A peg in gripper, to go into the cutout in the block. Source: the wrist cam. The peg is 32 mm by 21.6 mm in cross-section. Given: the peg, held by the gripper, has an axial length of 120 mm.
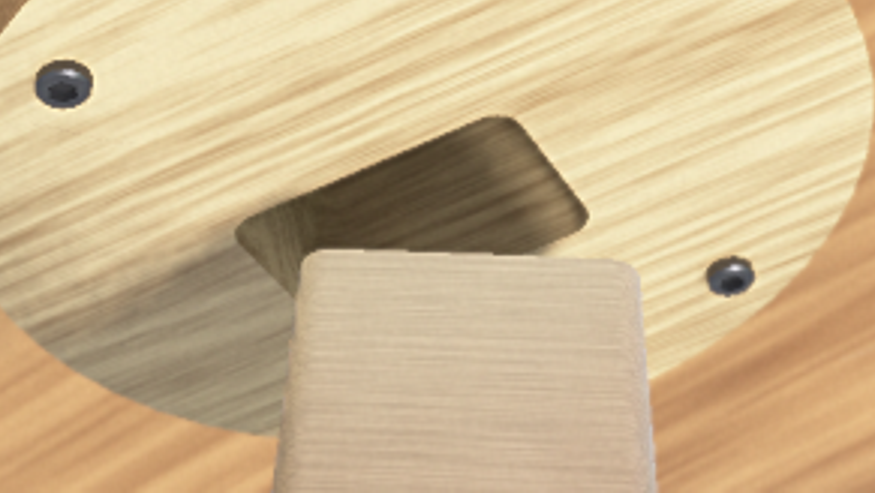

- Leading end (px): (468, 333)
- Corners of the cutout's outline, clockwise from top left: (222, 228), (507, 106), (599, 223), (329, 334)
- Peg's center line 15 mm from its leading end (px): (464, 471)
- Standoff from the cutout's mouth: 13.6 mm
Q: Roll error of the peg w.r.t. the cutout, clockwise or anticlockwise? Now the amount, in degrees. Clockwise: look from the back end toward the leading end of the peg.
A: Clockwise, 28.0°
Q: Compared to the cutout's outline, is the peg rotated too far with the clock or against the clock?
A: with
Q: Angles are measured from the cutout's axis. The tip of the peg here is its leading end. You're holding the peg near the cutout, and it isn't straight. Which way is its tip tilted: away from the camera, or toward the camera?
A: away
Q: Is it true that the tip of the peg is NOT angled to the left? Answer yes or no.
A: yes
